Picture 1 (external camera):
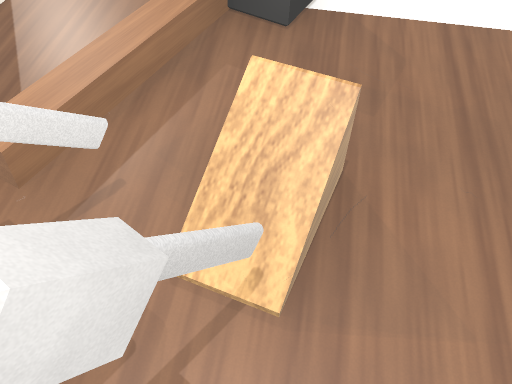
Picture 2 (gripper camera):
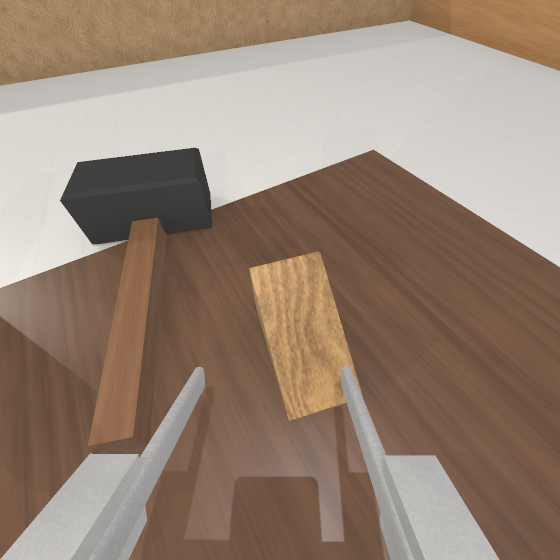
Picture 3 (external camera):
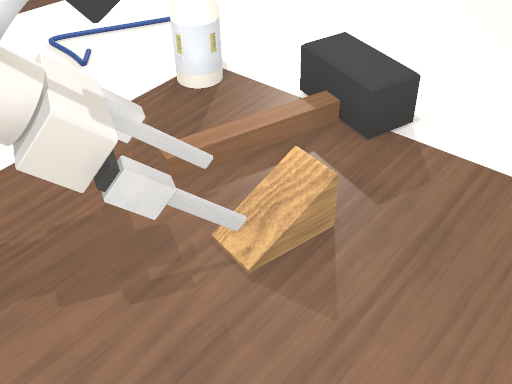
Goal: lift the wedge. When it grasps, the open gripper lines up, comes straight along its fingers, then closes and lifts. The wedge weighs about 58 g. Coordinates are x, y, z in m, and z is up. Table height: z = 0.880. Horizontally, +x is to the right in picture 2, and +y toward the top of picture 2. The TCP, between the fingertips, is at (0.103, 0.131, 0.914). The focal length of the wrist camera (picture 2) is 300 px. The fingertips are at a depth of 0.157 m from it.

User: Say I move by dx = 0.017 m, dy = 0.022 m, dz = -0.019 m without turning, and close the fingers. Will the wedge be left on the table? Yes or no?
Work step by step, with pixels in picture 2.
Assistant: Open fingertips: (244, 351) and (360, 351)
Their height above the table: 0.015 m
Way in: clear.
The fingers overlap it by 0.011 m from their tips.
Width at the pads: 0.048 m
Once gripped, the pads press on it about 15° from head-on.
Weight: about 58 g
Center of mass: (298, 322)
The pads can hold that.
Answer: No

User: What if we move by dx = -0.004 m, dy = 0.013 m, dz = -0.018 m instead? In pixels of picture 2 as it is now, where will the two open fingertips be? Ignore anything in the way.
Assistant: (208, 366) and (327, 365)

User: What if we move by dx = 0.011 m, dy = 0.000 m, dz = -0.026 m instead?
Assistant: (233, 392) and (353, 392)

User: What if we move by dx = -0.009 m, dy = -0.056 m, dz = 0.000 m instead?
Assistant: (162, 510) and (335, 513)

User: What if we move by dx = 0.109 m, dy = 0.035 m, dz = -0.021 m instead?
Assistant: (388, 333) and (501, 332)
